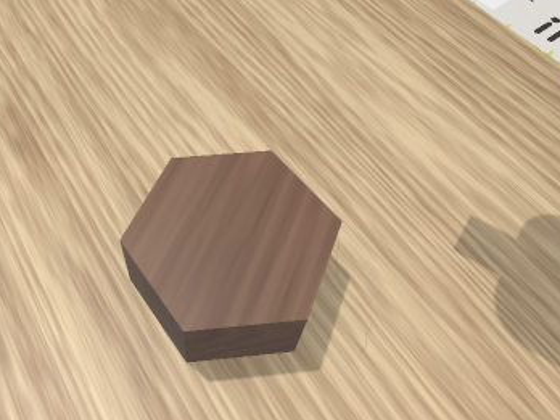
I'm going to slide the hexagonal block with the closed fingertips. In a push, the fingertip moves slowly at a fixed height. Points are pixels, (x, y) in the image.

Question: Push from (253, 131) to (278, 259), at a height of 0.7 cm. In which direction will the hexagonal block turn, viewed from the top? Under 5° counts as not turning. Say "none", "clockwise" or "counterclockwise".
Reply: clockwise

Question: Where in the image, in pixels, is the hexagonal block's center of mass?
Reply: (230, 252)
